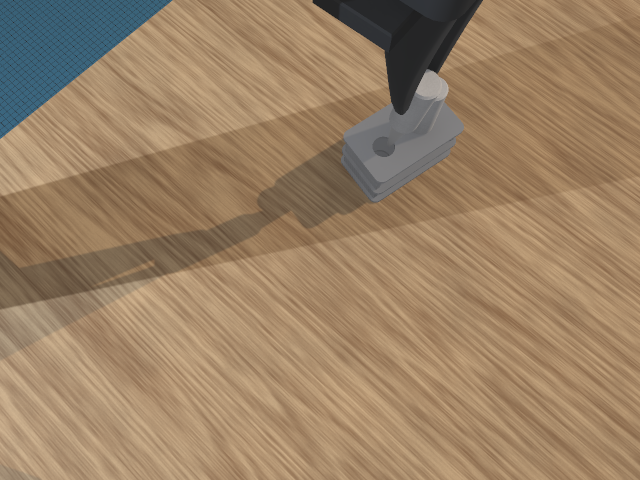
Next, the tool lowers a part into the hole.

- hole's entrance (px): (383, 146)
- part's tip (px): (389, 144)
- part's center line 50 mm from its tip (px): (415, 100)
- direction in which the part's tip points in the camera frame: [-0.10, 0.22, 0.97]
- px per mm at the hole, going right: 1.7
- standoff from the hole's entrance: 2.6 mm
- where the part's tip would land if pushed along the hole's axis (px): (388, 146)
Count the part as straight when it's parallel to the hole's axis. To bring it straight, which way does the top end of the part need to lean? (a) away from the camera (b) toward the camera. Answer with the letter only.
a
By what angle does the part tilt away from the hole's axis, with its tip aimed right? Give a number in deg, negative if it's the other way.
-7
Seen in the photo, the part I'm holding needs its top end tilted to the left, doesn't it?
Yes
